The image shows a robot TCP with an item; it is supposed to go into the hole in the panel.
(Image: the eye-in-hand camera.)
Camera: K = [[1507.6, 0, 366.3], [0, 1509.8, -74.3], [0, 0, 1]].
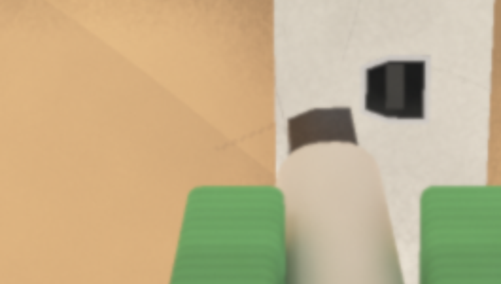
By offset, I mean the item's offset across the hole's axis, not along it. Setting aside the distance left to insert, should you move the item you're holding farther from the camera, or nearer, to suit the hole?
Farther
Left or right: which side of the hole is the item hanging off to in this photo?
left
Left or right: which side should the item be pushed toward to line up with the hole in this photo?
right
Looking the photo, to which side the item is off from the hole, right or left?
Left
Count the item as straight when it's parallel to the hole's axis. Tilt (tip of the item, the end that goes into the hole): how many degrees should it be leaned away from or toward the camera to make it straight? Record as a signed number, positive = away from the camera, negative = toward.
3°
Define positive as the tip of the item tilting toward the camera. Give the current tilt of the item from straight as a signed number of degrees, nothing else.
3
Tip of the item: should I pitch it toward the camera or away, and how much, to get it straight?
Away, 3°
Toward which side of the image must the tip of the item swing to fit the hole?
Right
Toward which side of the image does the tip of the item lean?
Left
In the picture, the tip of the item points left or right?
left
